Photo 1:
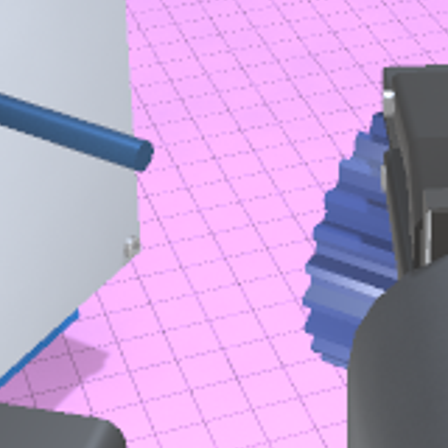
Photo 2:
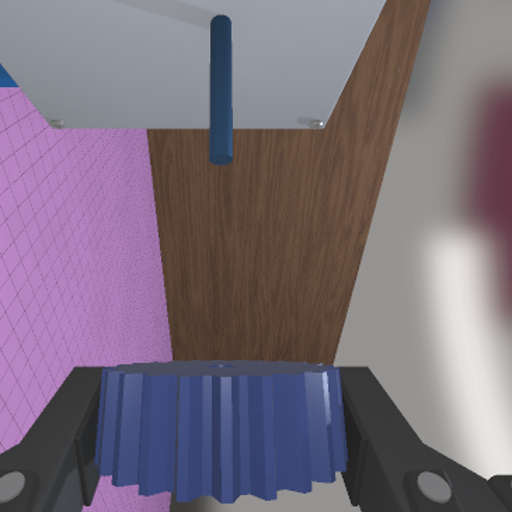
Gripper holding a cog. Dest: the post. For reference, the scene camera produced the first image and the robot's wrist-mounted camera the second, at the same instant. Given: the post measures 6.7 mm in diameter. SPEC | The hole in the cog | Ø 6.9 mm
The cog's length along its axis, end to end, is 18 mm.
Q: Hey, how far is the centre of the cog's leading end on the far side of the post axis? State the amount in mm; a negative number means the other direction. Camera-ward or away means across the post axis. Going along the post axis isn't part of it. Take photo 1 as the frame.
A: 0.0
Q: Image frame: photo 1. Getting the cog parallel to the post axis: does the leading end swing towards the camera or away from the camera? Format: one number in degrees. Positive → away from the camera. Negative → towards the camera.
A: 0
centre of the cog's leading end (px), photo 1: (371, 231)
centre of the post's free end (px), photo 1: (144, 156)
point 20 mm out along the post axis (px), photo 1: (225, 183)
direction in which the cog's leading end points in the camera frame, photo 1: [-0.89, -0.24, 0.40]
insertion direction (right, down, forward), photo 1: [-0.89, -0.24, 0.39]
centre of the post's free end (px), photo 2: (221, 159)
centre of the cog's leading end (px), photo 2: (221, 366)
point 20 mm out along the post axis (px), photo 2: (221, 228)
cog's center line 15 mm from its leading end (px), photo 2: (221, 437)
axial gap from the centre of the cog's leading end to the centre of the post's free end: 53.9 mm
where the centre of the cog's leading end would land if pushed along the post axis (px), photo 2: (221, 159)
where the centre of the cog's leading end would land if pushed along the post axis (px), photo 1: (144, 156)
